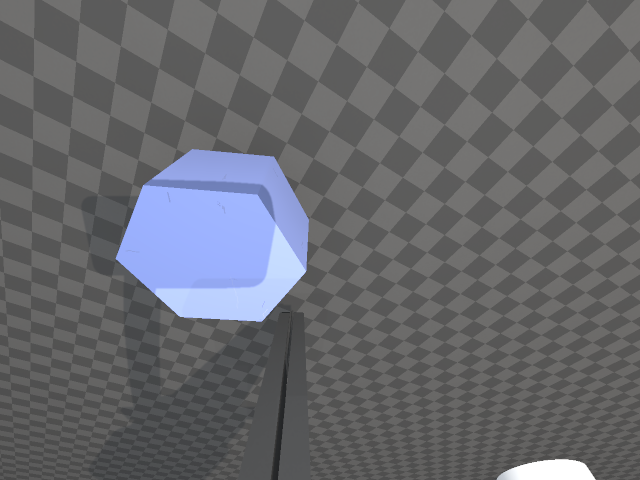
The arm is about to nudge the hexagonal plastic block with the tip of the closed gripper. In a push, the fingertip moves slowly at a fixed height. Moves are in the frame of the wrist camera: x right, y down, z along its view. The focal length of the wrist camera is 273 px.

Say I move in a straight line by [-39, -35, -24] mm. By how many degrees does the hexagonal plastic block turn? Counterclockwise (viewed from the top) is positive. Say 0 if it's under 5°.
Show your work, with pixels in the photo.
The push goes from [292, 319] to [188, 249].
In the photo, it goes mostly left.
The center of mass is at [227, 236]. Projected to the push's height, it's at [229, 231].
The push's line passes below the center of mass.
Pushing left, below the center of mass, turns it clockwise.
Answer: -28

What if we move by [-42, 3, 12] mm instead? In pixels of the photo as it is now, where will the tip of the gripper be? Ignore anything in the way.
[214, 319]
